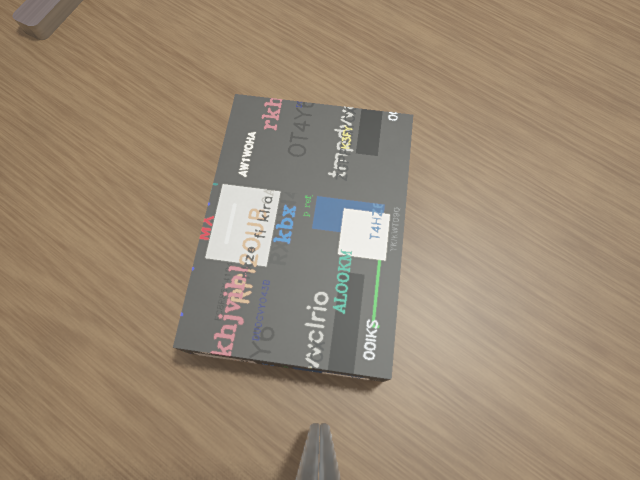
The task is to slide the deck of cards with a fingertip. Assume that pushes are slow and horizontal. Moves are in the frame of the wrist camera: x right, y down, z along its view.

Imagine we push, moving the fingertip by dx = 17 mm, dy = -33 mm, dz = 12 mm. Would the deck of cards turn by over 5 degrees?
Yes
